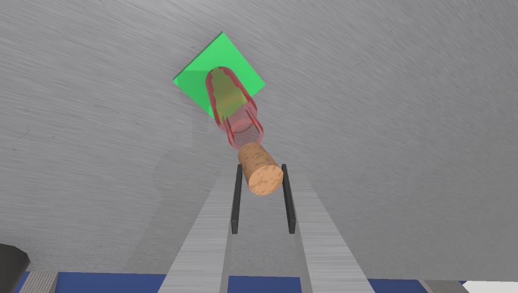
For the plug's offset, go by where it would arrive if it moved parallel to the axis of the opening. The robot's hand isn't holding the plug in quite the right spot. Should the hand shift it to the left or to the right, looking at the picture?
It should shift it to the right.

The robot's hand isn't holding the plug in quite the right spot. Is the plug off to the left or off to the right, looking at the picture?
It's off to the left.

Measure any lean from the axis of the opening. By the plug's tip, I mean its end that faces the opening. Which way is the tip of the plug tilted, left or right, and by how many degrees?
Left, 4 degrees

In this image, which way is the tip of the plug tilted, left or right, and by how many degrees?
Left, 4 degrees

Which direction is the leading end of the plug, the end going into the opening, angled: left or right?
left
